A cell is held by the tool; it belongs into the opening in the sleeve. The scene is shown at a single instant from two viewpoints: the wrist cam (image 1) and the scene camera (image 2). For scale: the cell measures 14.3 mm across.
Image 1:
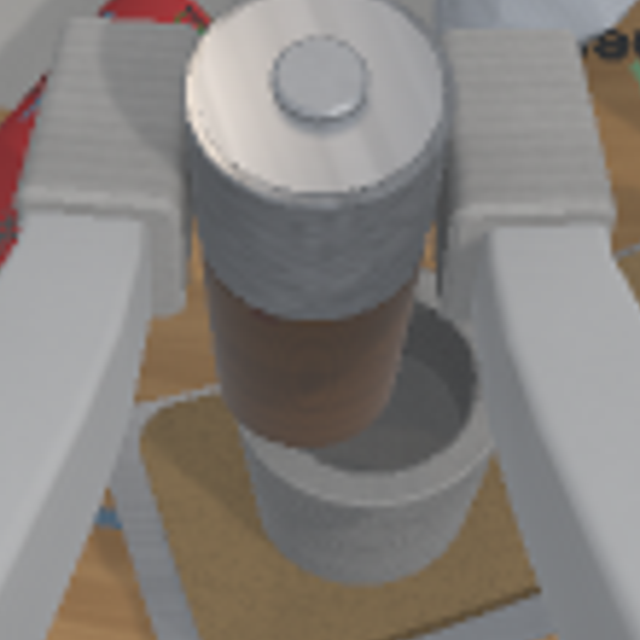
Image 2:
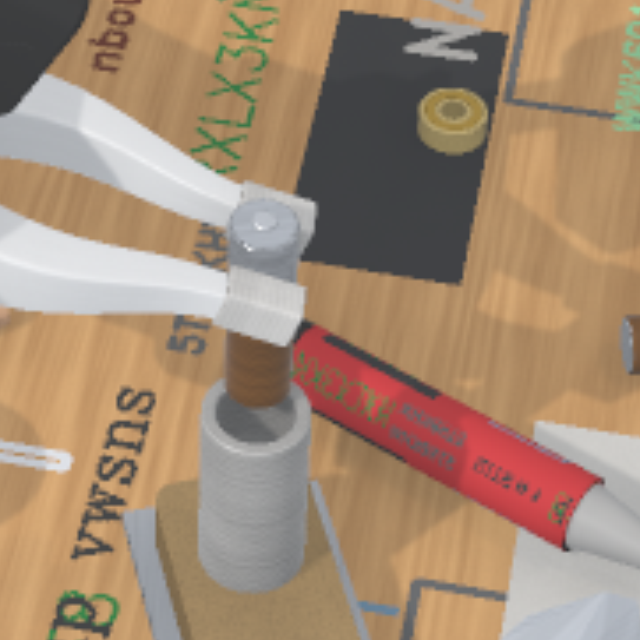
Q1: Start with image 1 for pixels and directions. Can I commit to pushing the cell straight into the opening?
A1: Not yet. Shift the cell 5 mm right. Then guide it straight in.
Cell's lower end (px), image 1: (305, 371)
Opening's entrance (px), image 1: (372, 378)
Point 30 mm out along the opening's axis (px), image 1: (382, 248)
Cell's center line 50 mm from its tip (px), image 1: (319, 86)
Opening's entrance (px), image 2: (256, 411)
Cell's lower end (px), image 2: (258, 383)
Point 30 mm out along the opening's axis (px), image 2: (259, 314)
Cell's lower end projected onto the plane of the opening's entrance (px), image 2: (257, 391)
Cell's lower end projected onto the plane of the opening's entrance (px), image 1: (306, 380)
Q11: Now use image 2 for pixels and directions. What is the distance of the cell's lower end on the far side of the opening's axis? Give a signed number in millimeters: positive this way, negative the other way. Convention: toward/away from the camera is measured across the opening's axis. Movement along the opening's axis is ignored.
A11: 5
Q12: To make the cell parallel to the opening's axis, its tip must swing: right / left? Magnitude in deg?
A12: 0°
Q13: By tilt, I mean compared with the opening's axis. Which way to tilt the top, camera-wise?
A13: Away from the camera.
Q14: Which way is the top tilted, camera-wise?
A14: Toward the camera.
